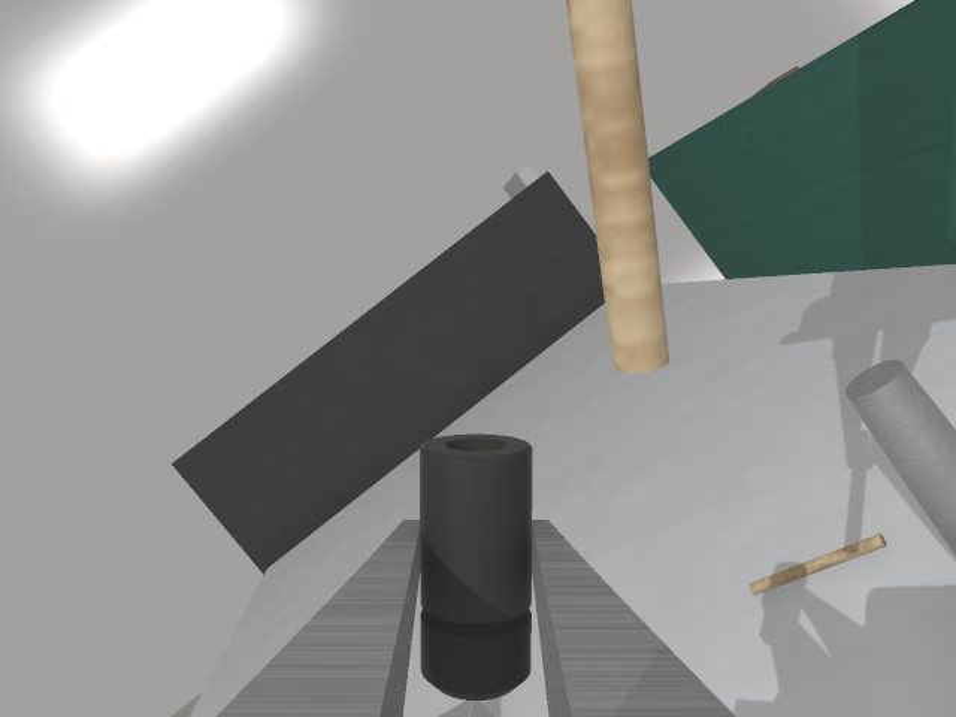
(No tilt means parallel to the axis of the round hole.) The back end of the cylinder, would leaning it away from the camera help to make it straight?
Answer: Yes
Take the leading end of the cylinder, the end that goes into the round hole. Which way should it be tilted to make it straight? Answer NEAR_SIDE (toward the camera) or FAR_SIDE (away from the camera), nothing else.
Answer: NEAR_SIDE
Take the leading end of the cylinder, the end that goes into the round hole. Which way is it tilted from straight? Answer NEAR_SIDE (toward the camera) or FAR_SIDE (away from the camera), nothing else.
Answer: FAR_SIDE
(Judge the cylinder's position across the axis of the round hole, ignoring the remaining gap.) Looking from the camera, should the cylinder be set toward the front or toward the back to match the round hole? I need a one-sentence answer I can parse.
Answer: It should be set toward the back.
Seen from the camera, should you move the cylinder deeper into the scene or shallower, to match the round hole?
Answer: Deeper
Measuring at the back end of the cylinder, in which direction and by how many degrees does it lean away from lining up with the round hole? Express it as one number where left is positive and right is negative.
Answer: +9°
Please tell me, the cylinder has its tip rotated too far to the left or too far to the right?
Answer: Too far to the right.
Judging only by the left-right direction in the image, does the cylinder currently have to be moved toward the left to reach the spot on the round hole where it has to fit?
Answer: Yes
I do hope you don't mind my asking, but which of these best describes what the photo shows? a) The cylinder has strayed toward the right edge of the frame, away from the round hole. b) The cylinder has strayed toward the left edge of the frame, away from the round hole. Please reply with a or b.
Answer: a
